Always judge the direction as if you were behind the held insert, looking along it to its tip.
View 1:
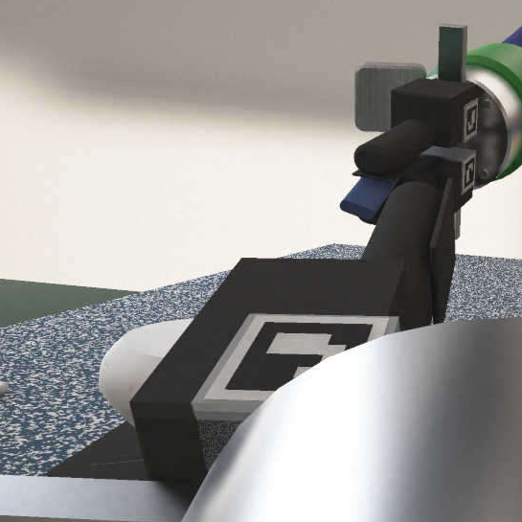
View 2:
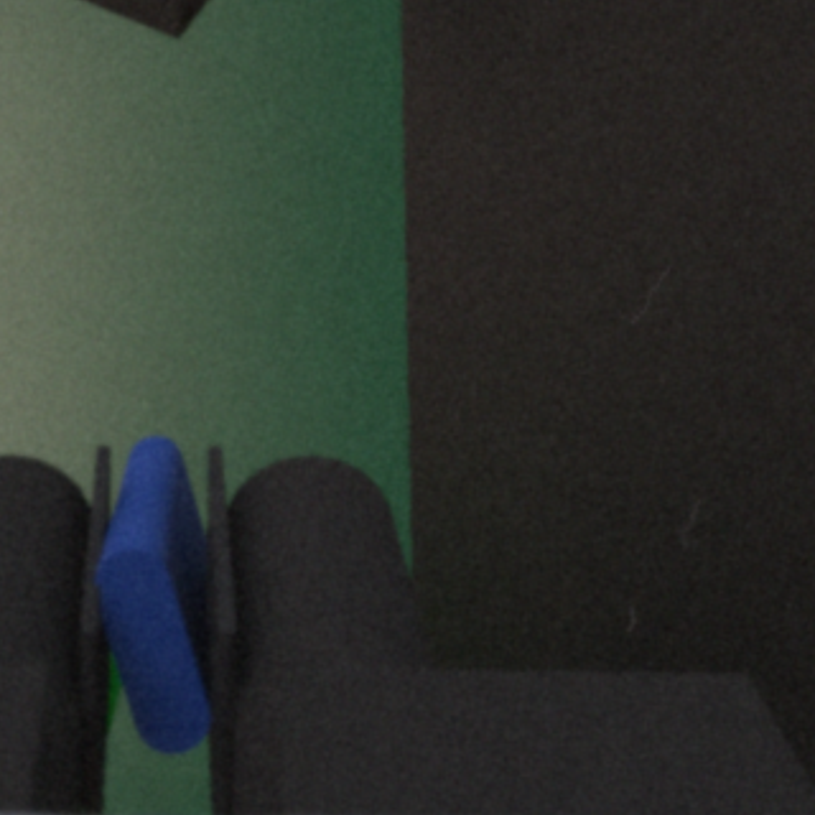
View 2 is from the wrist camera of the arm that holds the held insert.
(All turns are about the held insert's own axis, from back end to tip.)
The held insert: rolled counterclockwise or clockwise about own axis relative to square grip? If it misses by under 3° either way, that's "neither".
Counterclockwise
